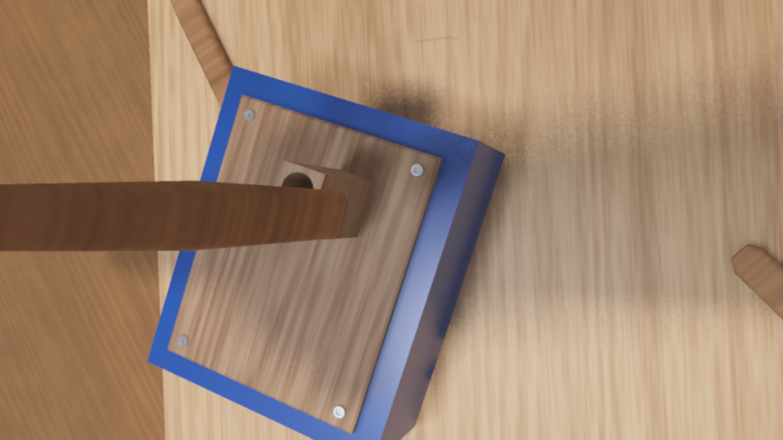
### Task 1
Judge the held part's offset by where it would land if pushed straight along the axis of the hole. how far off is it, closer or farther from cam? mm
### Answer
closer, 15.8 mm

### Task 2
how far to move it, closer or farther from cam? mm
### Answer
farther, 15.8 mm

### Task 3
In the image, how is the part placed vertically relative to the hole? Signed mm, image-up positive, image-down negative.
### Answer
-3.1 mm

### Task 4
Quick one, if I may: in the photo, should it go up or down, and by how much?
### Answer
Up, 3.1 mm

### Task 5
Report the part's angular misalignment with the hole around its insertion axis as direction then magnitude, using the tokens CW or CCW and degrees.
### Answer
CCW 3
